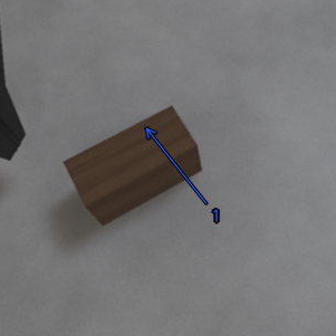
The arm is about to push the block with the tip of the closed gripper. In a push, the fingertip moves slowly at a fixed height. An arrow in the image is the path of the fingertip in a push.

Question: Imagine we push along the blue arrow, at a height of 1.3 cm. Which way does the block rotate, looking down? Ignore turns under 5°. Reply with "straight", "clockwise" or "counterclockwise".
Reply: counterclockwise
